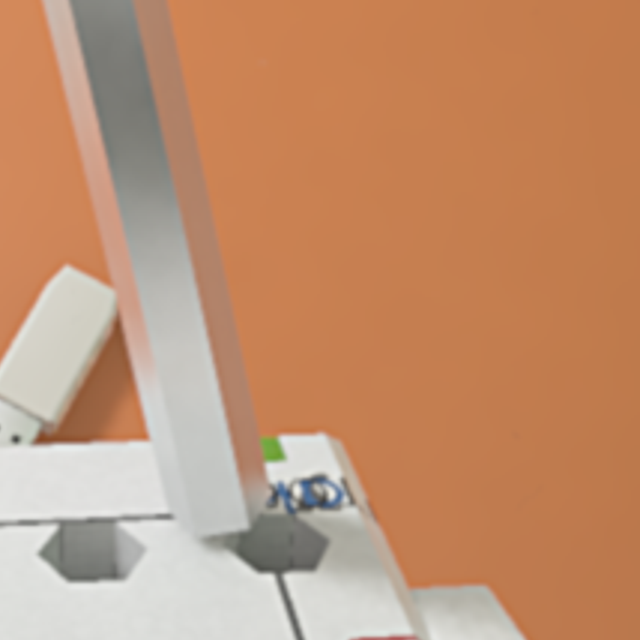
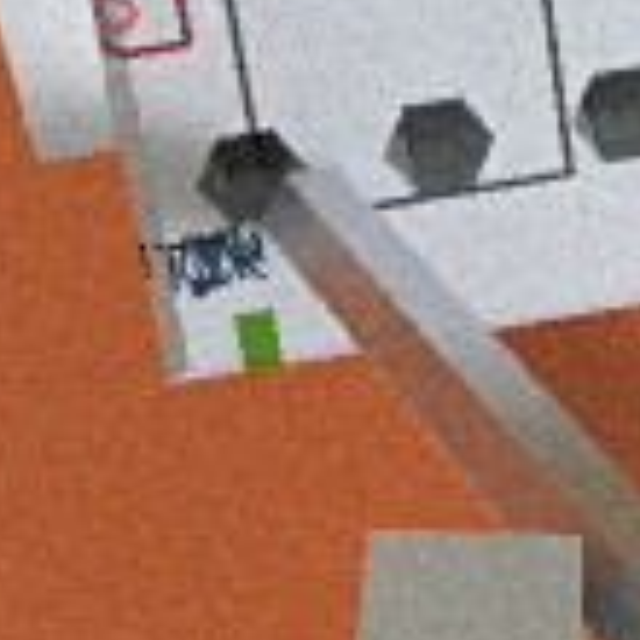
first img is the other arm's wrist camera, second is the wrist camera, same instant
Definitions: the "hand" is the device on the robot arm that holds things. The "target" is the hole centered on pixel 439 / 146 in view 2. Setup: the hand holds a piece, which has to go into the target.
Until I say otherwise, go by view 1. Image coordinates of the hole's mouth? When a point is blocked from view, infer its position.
(92, 551)
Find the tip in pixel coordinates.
(221, 508)
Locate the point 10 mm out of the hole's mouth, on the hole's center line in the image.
(94, 425)
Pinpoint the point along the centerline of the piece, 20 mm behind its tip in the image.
(166, 268)
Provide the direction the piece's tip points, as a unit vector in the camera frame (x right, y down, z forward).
[0.22, 0.90, 0.37]
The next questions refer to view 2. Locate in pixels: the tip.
(310, 212)
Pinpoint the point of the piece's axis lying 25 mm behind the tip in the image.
(422, 341)
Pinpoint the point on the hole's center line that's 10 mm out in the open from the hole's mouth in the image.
(453, 205)
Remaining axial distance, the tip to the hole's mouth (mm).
1.1 mm
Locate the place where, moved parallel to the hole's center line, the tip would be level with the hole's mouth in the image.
(309, 206)
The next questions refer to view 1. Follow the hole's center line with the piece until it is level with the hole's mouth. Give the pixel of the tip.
(220, 521)
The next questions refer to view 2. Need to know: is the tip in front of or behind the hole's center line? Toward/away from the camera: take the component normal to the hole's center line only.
behind
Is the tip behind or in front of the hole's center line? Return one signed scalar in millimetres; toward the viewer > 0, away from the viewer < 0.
-2.6
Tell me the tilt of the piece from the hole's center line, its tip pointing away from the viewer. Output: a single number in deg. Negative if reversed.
2
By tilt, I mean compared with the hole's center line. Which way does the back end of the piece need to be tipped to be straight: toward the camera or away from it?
The back end needs to be tipped away from the camera.
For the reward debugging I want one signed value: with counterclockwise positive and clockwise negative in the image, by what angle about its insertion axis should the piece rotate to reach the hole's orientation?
7°
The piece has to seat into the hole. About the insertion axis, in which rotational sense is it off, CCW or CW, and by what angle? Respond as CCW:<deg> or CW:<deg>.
CW:7
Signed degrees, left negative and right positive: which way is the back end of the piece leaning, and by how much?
+13°
